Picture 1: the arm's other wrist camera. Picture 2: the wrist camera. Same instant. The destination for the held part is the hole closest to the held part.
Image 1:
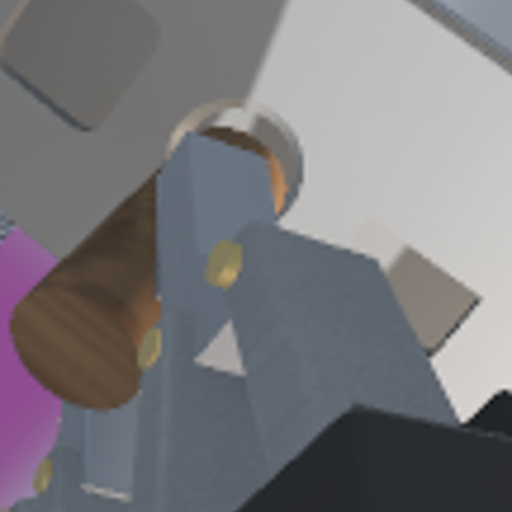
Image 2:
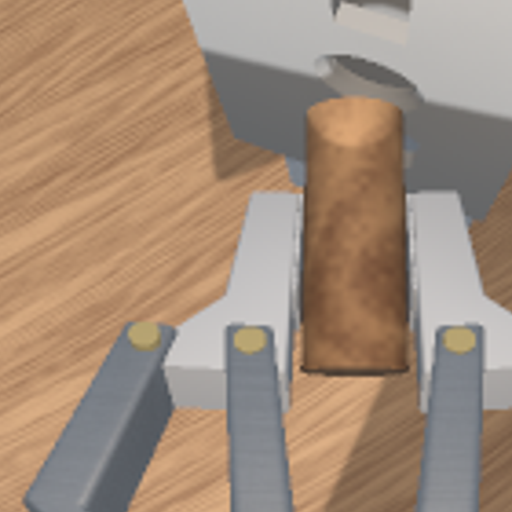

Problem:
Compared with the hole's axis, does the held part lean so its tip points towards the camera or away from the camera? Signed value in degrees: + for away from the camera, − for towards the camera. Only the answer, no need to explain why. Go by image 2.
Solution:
4.0
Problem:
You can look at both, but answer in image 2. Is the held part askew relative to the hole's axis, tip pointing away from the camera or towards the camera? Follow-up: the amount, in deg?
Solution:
away, 4.0 degrees
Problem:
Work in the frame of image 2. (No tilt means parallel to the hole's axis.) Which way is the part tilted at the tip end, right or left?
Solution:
Left
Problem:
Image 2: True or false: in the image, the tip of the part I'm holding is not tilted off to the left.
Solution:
False
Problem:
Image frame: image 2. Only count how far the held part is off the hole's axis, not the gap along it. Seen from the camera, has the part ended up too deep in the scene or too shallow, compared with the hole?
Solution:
Too shallow
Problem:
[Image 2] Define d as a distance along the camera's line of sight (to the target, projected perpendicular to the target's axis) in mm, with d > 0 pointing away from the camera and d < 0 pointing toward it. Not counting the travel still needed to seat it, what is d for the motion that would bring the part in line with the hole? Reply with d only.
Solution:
1.2
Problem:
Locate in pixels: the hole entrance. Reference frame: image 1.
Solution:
(234, 166)
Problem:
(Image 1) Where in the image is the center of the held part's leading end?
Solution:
(230, 179)
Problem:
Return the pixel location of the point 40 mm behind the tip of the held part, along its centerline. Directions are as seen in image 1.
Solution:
(98, 325)
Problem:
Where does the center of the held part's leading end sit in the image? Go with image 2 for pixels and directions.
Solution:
(354, 115)
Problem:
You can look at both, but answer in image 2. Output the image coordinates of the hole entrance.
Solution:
(368, 84)
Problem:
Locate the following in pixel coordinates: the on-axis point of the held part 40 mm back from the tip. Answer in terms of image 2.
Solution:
(354, 338)
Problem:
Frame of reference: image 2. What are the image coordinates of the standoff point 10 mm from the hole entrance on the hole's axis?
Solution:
(349, 132)
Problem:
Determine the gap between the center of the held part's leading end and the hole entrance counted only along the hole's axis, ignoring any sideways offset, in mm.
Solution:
7.2 mm
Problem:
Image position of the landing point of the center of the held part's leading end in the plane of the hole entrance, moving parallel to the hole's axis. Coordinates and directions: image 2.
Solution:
(368, 81)
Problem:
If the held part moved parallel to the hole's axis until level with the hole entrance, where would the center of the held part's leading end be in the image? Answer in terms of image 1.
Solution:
(240, 171)
